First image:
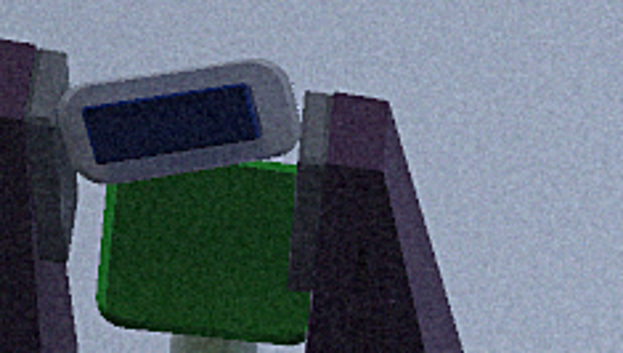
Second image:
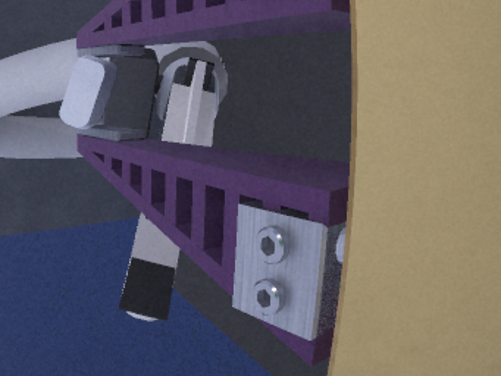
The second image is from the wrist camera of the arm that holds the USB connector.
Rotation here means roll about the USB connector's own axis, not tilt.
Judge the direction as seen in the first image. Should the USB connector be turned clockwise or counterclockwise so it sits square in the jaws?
clockwise
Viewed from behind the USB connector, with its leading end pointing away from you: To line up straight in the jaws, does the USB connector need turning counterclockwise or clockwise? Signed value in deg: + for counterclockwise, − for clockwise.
19
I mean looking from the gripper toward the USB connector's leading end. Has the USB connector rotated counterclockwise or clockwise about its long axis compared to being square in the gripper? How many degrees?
19° clockwise
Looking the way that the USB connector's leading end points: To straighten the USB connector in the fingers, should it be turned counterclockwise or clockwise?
counterclockwise
